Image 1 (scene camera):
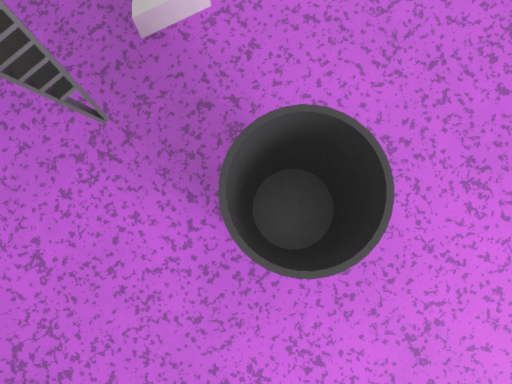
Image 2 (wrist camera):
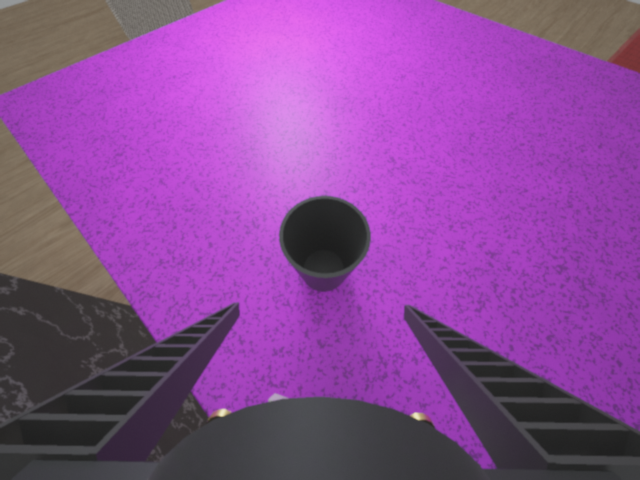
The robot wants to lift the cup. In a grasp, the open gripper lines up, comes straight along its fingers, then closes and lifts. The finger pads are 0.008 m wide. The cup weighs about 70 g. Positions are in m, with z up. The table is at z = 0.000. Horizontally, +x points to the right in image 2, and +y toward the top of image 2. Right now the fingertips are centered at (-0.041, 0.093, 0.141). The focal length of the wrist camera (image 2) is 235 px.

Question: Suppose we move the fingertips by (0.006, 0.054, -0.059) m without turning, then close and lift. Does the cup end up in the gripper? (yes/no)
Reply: yes

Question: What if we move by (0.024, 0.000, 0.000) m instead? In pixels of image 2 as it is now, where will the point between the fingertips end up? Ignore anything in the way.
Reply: (364, 310)

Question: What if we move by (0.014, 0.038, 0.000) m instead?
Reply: (344, 247)

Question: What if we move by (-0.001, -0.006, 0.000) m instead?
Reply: (318, 321)
